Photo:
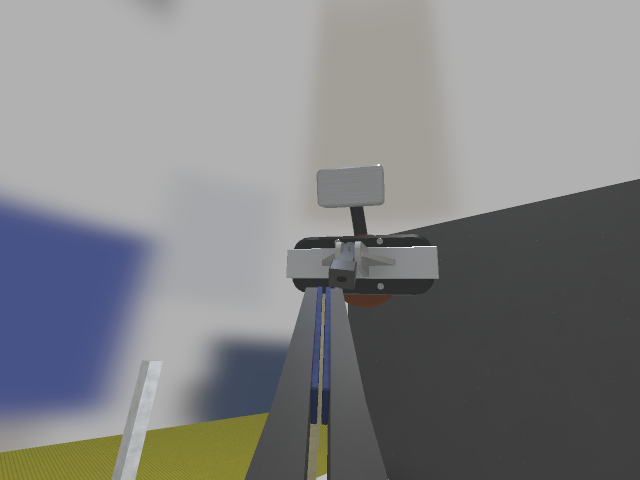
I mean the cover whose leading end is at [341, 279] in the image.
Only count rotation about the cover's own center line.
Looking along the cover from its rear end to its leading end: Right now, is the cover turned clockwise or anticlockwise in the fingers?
Anticlockwise
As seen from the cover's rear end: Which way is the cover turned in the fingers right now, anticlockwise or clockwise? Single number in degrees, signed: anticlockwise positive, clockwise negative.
7
